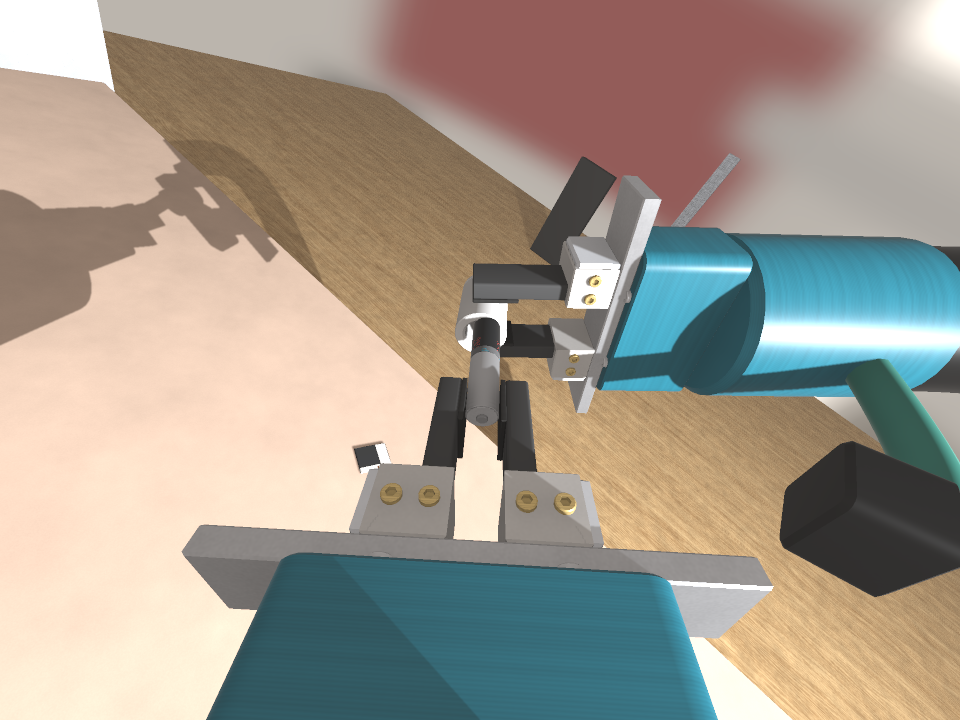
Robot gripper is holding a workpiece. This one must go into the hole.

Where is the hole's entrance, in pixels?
(480, 335)
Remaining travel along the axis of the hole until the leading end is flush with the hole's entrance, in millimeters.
0.3 mm
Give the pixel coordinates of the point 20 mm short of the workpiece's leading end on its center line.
(484, 362)
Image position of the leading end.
(486, 327)
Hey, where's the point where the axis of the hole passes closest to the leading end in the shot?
(480, 335)
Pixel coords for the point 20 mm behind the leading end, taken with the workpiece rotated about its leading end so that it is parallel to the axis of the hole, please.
(483, 361)
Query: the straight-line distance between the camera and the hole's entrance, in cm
15.0 cm
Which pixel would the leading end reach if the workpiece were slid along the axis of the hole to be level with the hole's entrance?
(486, 326)
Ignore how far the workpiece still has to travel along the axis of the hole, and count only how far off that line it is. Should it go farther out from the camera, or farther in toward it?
Farther out from the camera, 4.4 mm.
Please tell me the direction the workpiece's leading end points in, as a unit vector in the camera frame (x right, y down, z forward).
[0.05, -0.69, 0.72]
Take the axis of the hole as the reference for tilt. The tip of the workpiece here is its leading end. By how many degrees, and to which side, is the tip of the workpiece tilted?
2° to the left
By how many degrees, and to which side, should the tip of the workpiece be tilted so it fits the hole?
2° to the right
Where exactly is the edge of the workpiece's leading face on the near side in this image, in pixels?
(487, 317)
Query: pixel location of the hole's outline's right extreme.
(496, 336)
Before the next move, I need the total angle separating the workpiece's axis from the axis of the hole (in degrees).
2
